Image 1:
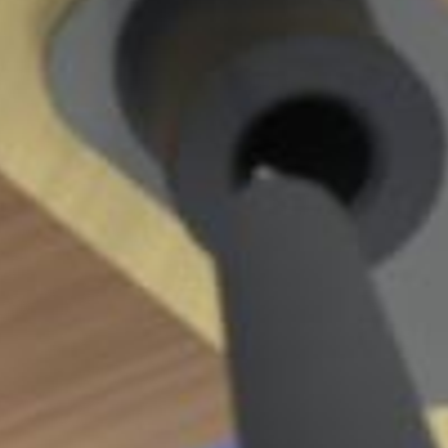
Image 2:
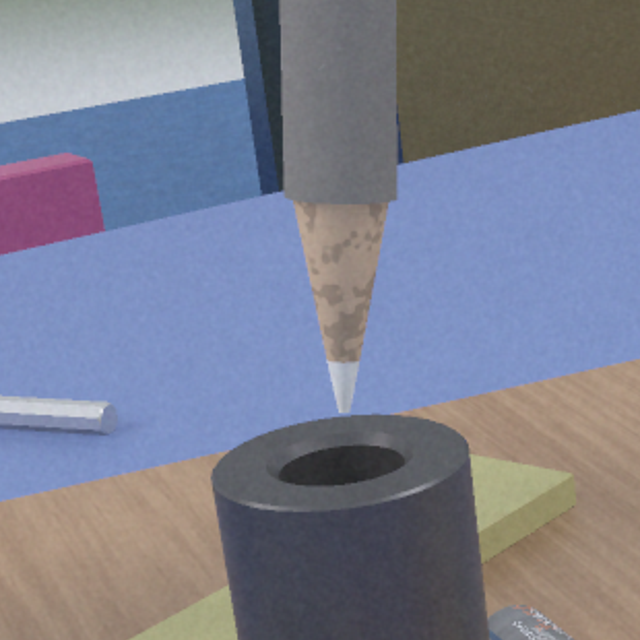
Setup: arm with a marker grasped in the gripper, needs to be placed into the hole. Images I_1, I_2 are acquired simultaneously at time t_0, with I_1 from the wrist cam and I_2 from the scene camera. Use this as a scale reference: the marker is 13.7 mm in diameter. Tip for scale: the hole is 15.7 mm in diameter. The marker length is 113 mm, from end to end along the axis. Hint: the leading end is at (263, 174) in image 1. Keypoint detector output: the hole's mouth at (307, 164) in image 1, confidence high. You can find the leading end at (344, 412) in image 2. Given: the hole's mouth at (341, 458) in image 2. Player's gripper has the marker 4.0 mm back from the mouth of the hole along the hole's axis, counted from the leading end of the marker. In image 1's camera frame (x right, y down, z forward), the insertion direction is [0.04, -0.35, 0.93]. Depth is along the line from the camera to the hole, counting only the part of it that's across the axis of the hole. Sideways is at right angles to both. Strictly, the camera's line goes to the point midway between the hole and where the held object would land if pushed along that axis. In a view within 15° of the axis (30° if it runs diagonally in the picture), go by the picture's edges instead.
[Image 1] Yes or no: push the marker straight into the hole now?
No. Swing the marker's back end 3° to the right and 9° further from the camera, pivoting on its leading end. Move the marker 4.9 mm to the right and 3.3 mm further from the camera. Then slide it straight in.
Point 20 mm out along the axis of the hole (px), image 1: (348, 229)
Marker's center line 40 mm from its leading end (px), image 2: (339, 90)
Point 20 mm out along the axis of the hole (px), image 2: (319, 304)
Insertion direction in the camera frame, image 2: [0.05, 0.91, 0.40]
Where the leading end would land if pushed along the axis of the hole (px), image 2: (348, 441)
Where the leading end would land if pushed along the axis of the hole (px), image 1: (256, 162)
